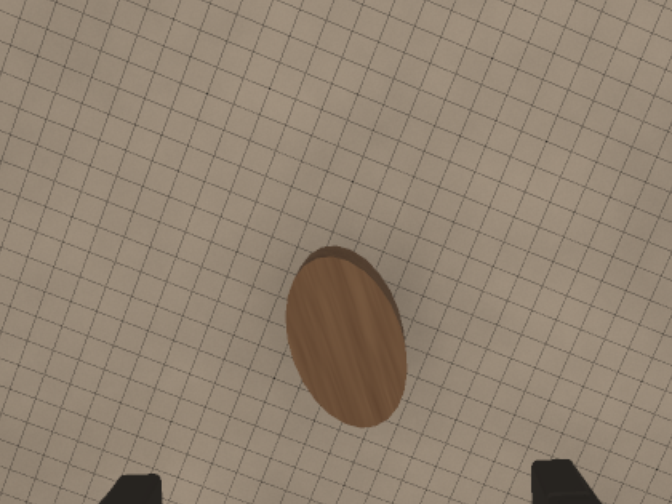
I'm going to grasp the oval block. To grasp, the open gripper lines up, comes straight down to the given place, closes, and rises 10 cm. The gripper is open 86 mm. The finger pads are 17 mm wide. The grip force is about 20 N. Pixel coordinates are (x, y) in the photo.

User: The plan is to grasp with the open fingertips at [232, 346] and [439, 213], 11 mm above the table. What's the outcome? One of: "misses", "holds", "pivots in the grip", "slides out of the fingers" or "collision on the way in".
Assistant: holds
